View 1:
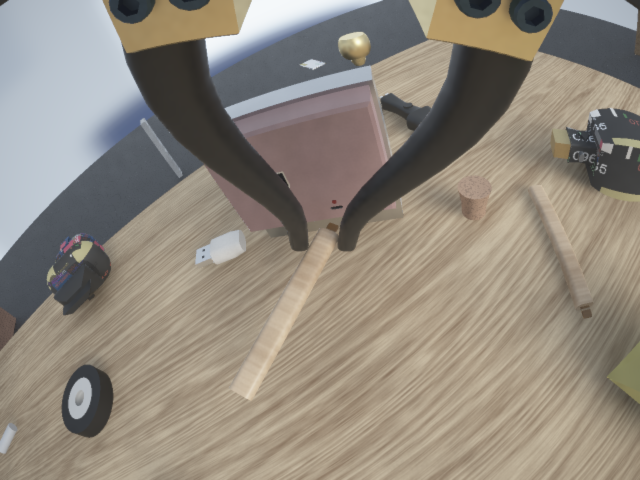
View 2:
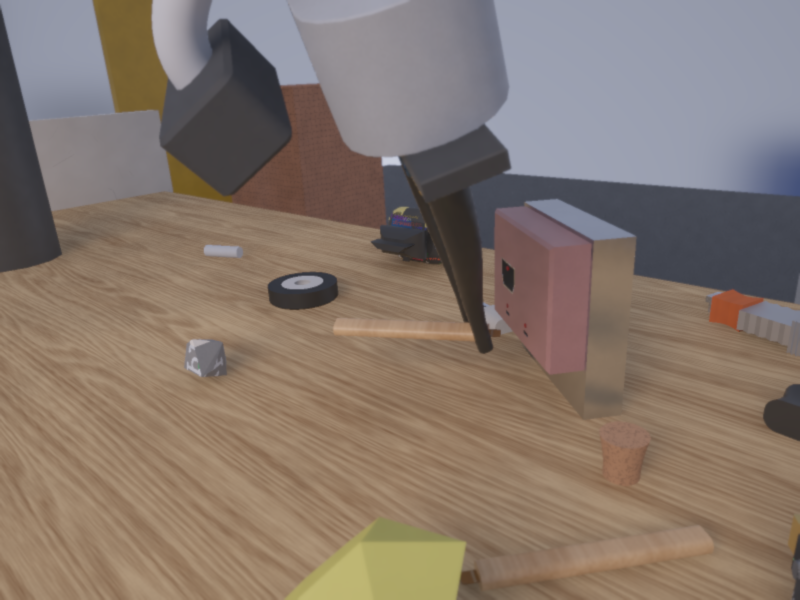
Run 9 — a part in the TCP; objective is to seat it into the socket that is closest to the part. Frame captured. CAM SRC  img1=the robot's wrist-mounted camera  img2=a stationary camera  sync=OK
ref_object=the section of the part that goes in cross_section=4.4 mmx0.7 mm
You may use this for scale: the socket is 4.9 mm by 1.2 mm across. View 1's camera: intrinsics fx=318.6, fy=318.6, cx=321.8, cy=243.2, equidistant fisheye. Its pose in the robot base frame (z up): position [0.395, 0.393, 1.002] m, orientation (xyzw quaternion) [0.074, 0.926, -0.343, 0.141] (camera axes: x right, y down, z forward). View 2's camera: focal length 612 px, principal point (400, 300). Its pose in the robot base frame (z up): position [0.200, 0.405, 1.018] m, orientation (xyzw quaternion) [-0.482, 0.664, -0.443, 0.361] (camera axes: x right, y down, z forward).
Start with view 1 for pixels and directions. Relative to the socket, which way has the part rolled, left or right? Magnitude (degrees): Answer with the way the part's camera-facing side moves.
Hard to tell from this view: probably between 3° left and 27° right. A closer look or another angle would help.
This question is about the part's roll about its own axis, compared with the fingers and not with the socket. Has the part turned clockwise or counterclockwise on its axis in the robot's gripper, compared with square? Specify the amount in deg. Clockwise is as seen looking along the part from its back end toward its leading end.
Unclear from this view: somewhere between 17° clockwise and 13° counterclockwise. I'd look again from closer, or from another side.
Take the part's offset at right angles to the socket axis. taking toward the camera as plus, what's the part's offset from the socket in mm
+1.3 mm
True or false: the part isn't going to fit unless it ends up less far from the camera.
False
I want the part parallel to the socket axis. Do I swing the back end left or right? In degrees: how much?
21° right
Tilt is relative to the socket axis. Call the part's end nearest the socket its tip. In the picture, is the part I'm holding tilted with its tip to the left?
No
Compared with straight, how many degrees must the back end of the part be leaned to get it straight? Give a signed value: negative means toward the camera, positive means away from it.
-8°
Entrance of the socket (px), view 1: (336, 207)
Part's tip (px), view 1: (334, 224)
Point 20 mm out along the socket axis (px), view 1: (333, 244)
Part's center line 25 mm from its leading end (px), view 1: (305, 276)
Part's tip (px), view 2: (500, 333)
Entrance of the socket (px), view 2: (525, 333)
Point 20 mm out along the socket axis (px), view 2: (479, 338)
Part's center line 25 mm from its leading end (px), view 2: (441, 330)
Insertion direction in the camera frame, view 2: [0.99, -0.10, 0.12]
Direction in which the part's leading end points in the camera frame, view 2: [0.97, 0.03, -0.24]
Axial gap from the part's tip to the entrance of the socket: 10.8 mm
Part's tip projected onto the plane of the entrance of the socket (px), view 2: (525, 330)
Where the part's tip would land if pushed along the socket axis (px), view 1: (335, 205)
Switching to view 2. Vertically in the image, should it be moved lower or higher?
Lower
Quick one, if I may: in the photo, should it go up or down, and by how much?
Down, 1.3 mm
